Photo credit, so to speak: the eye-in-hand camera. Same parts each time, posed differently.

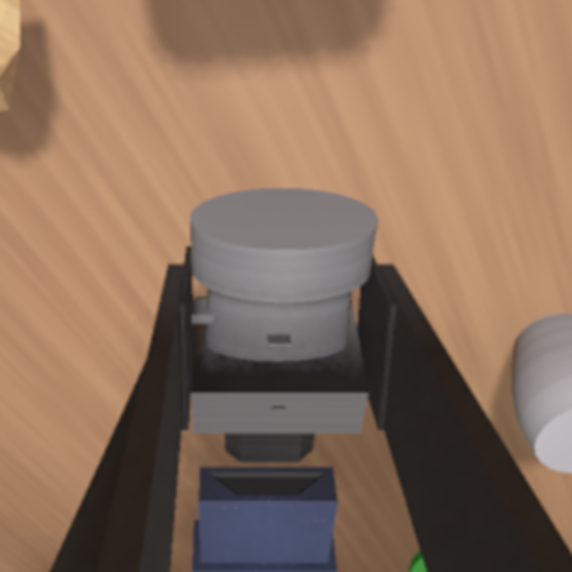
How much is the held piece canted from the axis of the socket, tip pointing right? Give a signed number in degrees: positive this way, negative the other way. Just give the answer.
0

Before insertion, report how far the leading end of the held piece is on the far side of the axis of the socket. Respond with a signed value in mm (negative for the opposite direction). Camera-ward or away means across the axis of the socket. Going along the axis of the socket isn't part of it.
0

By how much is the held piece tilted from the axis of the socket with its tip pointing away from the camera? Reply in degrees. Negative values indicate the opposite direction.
0

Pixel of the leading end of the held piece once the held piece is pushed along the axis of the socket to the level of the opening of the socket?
(267, 483)

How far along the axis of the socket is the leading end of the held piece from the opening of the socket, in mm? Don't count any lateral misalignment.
9 mm

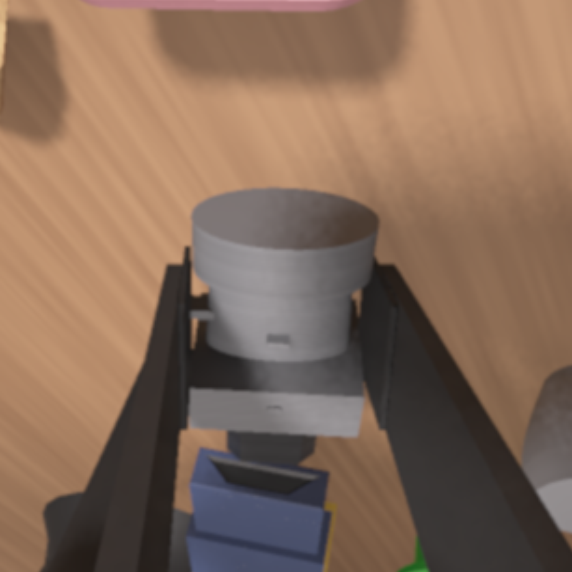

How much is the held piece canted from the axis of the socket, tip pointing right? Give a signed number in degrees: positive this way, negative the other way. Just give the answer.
-2

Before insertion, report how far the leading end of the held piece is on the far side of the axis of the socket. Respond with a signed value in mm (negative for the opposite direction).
-1

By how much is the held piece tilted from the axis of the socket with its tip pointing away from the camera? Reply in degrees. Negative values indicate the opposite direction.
-9

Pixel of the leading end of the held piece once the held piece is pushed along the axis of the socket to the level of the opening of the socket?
(269, 480)

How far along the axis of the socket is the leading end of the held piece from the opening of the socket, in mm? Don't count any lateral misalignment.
10 mm

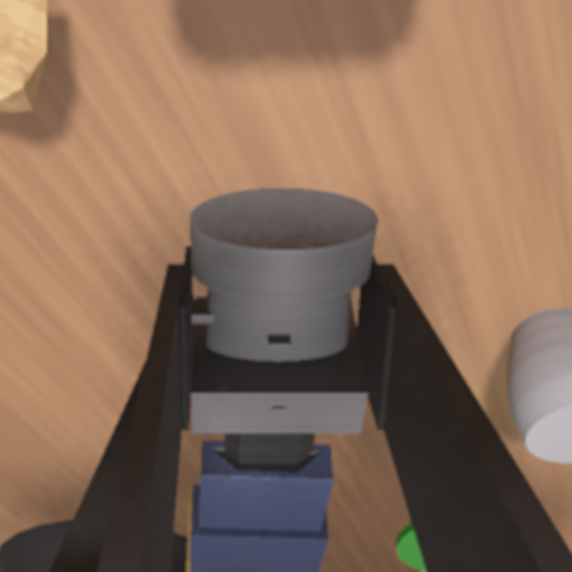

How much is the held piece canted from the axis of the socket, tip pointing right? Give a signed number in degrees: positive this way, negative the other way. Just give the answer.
3

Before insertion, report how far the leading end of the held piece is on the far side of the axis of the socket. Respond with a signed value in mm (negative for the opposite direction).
-7

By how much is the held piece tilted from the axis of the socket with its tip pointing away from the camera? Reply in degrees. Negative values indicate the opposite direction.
-6

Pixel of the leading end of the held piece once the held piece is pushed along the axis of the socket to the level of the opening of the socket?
(264, 485)

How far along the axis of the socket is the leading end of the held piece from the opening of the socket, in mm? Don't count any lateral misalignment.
12 mm

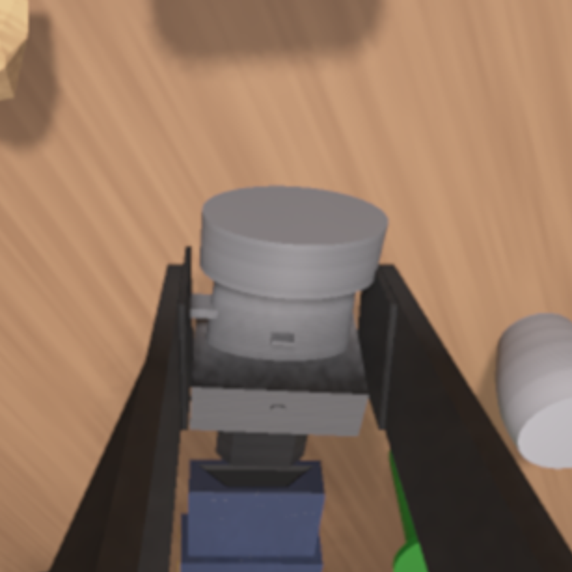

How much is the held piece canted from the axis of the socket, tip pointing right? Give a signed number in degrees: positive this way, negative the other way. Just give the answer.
-2

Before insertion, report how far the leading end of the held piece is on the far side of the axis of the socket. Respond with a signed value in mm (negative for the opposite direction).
-4

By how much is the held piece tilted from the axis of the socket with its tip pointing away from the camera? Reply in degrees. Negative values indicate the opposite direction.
-1

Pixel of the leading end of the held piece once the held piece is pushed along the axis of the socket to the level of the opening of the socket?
(256, 491)

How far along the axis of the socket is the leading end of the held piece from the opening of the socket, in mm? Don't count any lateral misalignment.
10 mm

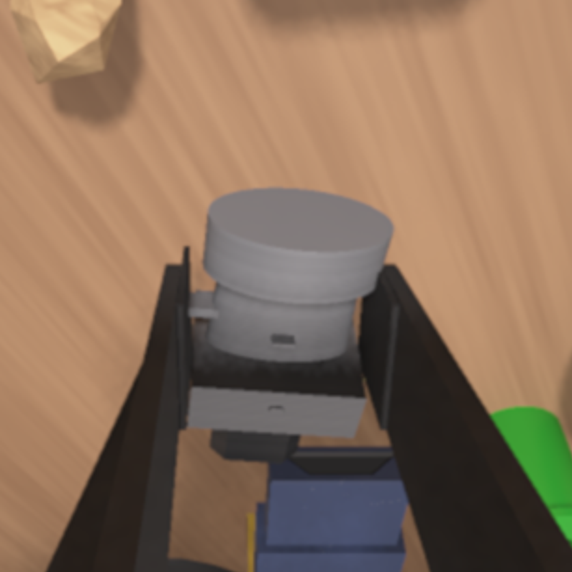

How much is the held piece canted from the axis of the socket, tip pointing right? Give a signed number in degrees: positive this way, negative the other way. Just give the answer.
-6

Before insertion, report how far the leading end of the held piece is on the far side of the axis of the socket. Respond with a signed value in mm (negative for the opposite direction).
-3

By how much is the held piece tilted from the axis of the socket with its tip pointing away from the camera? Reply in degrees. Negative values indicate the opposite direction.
-1

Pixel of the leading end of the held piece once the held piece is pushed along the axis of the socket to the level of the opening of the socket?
(252, 465)

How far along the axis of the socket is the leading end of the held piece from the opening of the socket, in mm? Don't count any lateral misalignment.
3 mm
